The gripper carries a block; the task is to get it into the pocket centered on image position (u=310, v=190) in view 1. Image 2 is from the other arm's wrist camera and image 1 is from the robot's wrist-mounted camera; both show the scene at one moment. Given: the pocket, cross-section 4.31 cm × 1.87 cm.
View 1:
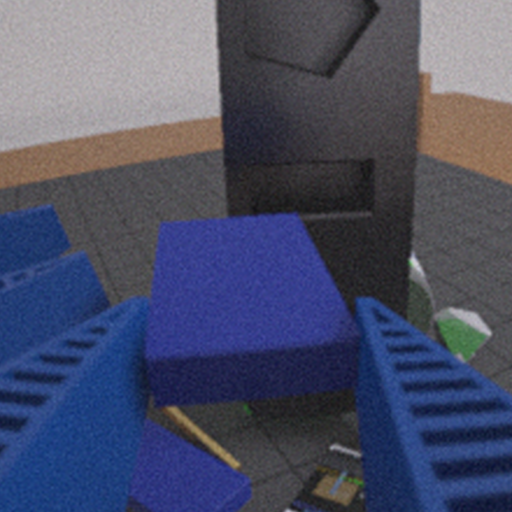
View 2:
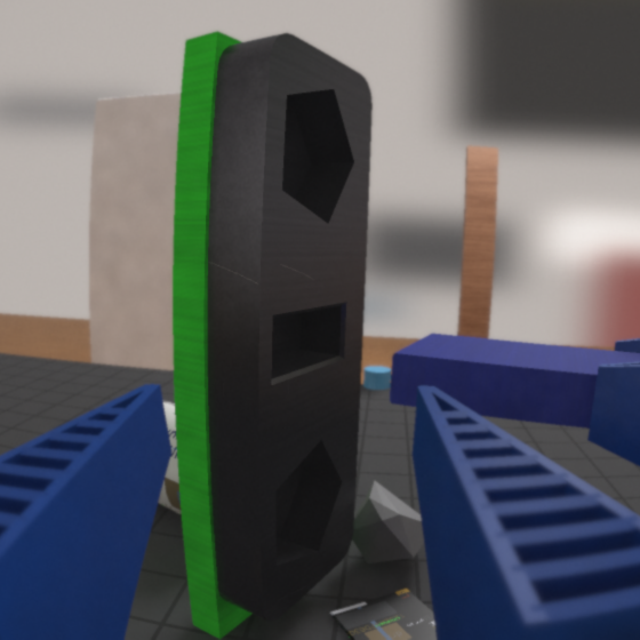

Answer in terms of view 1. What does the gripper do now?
Swing the block's back end 6.1 degrees left, pivoting on its leading end. Shift the block 25.7 mm right and 4.8 mm farther from the camera. Then slide it straight in.
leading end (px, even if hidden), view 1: (229, 237)
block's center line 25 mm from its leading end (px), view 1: (237, 279)
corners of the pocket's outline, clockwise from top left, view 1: (246, 168), (371, 162), (370, 212), (249, 219)
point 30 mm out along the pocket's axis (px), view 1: (320, 222)
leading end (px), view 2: (411, 364)
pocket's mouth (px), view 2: (312, 339)
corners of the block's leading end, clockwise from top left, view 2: (392, 355), (429, 335), (426, 371), (389, 399)
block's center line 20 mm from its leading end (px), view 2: (489, 373)
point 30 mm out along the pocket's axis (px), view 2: (395, 351)
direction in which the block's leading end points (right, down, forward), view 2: [-0.92, -0.09, 0.37]
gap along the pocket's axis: 45.4 mm
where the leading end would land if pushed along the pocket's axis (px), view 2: (266, 341)
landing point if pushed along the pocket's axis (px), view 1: (234, 185)

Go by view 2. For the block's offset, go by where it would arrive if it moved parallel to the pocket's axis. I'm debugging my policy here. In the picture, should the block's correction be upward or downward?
Upward

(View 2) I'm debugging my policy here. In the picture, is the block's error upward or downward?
Downward

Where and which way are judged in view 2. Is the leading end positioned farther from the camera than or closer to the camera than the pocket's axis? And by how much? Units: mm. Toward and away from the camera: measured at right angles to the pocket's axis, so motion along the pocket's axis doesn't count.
26.0 mm closer

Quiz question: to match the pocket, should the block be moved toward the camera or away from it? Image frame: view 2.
Away from it
